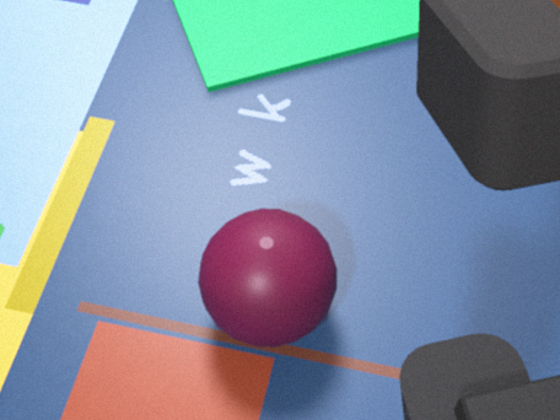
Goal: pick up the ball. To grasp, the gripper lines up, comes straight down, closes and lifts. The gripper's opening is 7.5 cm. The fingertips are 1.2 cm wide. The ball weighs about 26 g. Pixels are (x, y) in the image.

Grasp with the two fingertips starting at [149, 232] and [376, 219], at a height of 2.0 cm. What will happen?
A finger catches its edge, and pushes it aside.
